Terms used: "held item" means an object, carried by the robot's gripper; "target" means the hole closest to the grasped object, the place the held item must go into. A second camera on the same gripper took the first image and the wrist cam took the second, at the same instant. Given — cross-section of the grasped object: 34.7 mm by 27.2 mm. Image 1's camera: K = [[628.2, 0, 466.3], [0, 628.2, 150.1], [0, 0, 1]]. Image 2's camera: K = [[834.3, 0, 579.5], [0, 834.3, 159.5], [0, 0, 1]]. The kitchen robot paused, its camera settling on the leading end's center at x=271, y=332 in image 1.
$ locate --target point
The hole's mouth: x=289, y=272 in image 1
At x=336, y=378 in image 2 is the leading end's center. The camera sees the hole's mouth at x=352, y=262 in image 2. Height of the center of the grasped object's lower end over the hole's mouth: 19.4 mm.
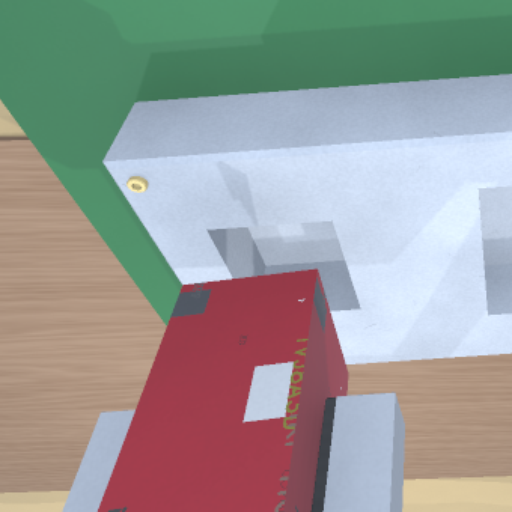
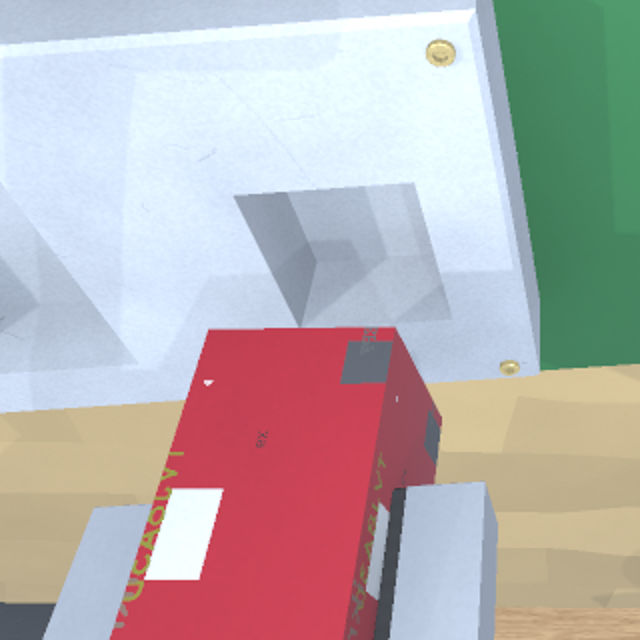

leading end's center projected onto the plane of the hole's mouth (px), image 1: x=287, y=260
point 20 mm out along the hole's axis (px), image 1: x=274, y=346

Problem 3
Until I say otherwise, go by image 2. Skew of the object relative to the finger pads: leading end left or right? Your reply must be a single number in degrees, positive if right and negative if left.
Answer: 4

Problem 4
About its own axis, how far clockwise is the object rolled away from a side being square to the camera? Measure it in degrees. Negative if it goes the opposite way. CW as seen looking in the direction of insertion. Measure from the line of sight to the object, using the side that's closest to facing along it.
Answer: -21

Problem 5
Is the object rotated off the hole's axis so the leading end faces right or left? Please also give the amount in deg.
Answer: 0°

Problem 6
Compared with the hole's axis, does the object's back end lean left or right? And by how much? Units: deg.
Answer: 0°

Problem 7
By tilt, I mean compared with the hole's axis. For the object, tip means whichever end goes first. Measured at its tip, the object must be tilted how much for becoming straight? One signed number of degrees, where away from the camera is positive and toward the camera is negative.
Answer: +9°
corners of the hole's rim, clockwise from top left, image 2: x=232, y=195, x=414, y=182, x=453, y=319, x=300, y=330
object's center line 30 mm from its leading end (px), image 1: x=244, y=467

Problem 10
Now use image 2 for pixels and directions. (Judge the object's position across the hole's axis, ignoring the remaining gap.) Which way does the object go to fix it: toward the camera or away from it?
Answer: Toward the camera, 4.9 mm.

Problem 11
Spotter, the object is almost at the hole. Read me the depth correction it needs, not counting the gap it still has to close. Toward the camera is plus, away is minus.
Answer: +4.9 mm

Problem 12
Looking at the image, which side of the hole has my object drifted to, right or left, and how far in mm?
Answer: Right, 1.2 mm

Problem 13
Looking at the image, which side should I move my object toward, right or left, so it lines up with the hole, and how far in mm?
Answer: Left, 1.2 mm
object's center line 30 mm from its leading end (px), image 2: x=293, y=586
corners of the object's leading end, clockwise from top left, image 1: x=182, y=284, x=317, y=268, x=348, y=373, x=232, y=388
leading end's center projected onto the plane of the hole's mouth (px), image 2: x=355, y=281

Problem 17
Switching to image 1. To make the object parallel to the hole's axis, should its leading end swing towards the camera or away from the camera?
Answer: towards
